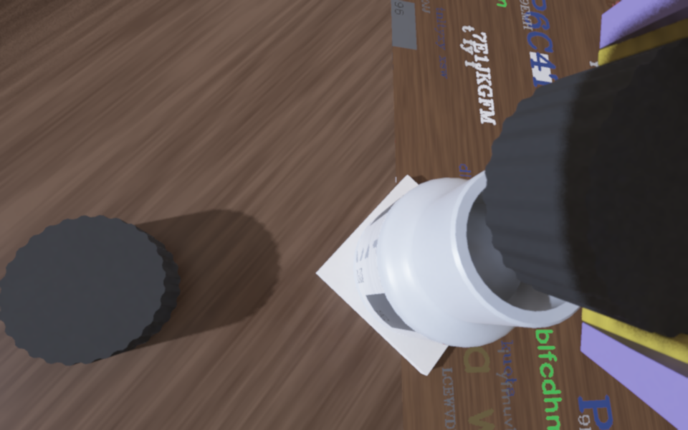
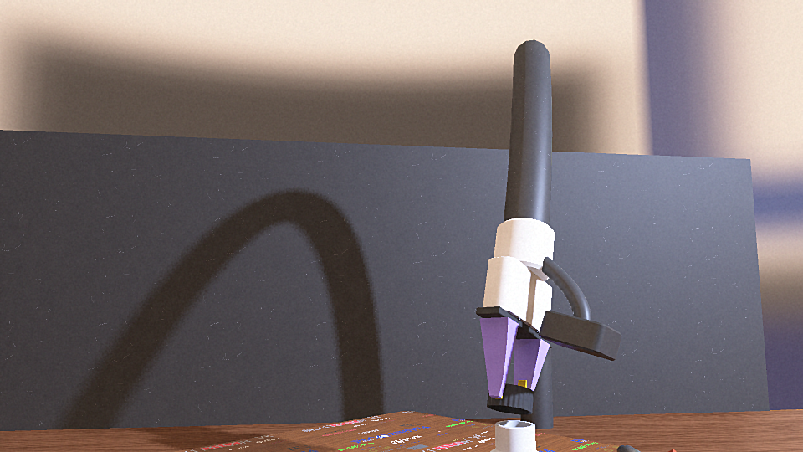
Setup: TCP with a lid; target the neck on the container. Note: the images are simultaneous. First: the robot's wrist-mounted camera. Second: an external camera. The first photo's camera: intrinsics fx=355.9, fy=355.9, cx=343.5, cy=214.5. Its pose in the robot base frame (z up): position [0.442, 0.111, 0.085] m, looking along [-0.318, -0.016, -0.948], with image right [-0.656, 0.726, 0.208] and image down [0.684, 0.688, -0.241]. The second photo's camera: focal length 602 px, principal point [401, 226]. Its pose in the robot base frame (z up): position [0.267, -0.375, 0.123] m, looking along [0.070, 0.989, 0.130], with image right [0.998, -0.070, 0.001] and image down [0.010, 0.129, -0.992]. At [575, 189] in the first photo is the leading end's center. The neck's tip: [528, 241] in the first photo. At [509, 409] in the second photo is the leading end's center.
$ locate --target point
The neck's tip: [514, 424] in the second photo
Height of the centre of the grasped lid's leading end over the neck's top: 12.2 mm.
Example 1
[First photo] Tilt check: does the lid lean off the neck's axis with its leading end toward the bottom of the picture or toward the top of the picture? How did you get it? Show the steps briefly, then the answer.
Leading end at [575, 189]
10 mm back along its center line: [637, 190]
If it were straight, that would be at [632, 168]
The difference has a component of 23.2 px toward the bottom of the picture
At about 7.0 px/mm, that's 23.2 / 7.0 = 3.3 mm
Its back end leans asin(3.3 / 10) = 19° that way, so its leading end points toward the top of the picture
Answer: up
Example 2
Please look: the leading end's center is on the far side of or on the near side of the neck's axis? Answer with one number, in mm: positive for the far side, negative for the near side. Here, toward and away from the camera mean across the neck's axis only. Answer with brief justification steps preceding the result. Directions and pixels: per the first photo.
The first photo: leading end at [575, 189], neck at [528, 241]
The second photo: leading end at [509, 409], neck at [514, 424]
Let g be the gap along the axis, d the offset away from the first photo's camera, and s the offset downward in the first photo
s ≈ -6.5 mm
In the first photo it looks 9.7 mm out along the axis: 0.65 g + 0.76 d + 0.05 s = 9.7
In the second photo it looks 11.0 mm out along the axis: 0.98 g + 0.05 d + 0.18 s = 11.0
Solving: g = 12.3 mm, d = 2.7 mm
Answer: 2.7
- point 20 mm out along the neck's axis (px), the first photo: [623, 217]
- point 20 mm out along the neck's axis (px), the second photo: [514, 399]
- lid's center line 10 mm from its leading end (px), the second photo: [510, 397]
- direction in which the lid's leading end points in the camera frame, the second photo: [-0.17, 0.90, -0.41]
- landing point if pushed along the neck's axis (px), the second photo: [509, 425]
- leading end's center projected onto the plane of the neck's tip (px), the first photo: [526, 207]
